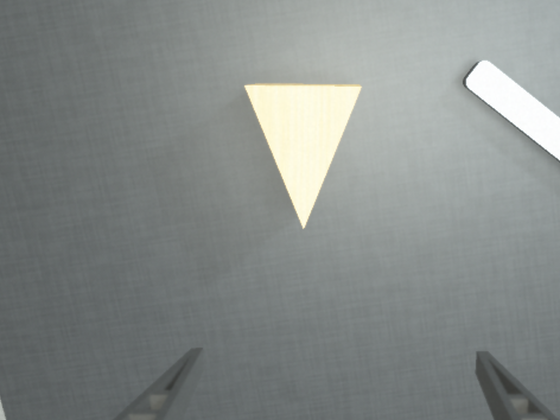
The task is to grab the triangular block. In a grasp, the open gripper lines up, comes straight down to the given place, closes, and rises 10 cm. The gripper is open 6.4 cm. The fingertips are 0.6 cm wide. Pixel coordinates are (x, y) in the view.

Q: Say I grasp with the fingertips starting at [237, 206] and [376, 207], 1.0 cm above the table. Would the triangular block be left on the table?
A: No.
